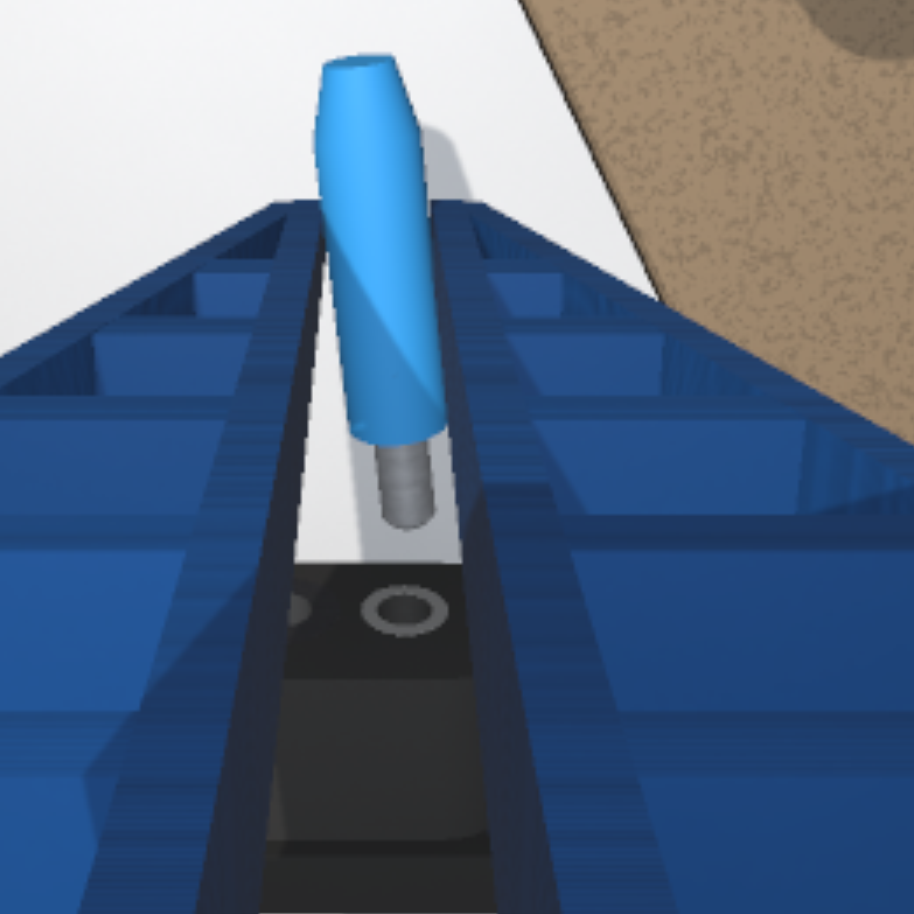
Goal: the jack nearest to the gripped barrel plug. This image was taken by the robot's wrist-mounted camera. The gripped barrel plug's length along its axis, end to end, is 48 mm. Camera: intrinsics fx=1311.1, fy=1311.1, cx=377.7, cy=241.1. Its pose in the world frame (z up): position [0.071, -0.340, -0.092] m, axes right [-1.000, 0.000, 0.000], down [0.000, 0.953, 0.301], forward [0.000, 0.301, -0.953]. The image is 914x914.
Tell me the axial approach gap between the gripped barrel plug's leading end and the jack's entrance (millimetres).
10.8 mm
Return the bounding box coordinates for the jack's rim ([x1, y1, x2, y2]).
[377, 594, 432, 626]
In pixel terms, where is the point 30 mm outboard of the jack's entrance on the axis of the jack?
(406, 344)
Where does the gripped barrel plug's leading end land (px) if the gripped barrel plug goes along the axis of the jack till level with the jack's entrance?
(408, 611)
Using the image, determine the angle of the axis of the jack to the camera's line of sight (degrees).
57°
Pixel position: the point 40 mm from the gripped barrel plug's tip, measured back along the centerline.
(367, 141)
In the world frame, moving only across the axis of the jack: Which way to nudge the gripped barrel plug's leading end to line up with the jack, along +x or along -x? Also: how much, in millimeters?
+x, 0.4 mm
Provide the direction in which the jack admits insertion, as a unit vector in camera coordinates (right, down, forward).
[0.00, 0.95, 0.30]
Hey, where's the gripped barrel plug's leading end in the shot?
(409, 520)
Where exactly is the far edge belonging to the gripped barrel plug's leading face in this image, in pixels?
(409, 510)
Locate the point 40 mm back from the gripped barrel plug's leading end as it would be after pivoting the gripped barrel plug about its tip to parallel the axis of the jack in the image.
(412, 138)
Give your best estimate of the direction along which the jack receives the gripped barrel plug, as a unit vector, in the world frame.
[0.00, 1.00, 0.00]
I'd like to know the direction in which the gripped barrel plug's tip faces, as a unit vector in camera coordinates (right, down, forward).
[0.11, 0.95, 0.30]
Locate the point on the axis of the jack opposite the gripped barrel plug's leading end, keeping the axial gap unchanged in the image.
(405, 518)
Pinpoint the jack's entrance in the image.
(404, 609)
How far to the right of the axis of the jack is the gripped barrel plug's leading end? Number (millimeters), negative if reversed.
0.4
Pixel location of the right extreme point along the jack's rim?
(432, 610)
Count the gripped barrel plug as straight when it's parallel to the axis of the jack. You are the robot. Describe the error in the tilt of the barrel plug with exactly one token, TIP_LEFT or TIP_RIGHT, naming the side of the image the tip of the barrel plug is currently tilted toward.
TIP_RIGHT
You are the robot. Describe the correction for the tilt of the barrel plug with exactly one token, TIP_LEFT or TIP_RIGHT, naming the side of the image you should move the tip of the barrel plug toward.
TIP_LEFT
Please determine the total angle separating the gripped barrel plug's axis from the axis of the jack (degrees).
6°
